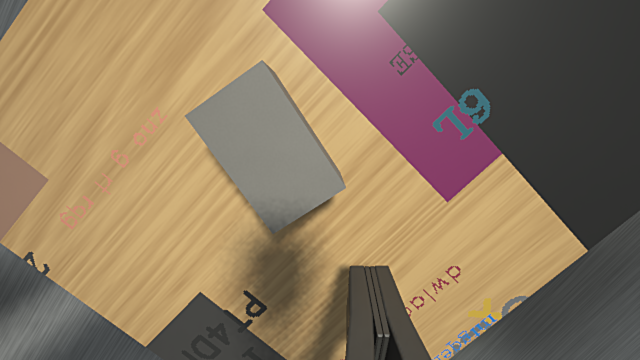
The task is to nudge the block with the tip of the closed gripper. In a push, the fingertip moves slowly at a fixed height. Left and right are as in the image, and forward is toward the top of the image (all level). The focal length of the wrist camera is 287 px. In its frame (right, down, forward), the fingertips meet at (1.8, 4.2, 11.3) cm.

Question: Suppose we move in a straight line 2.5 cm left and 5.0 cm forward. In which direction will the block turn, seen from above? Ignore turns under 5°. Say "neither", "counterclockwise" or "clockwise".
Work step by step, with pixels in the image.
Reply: The push goes from (366, 286) to (300, 160).
In the image, it goes mostly up.
The center of mass is at (273, 148).
The push's line passes right of the center of mass.
Pushing up, right of the center of mass, turns it counterclockwise.
Answer: counterclockwise

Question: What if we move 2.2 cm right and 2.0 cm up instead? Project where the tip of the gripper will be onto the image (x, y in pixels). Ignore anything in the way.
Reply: (442, 321)

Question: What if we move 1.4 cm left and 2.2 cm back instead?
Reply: (330, 334)

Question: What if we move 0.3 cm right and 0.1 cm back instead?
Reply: (375, 288)
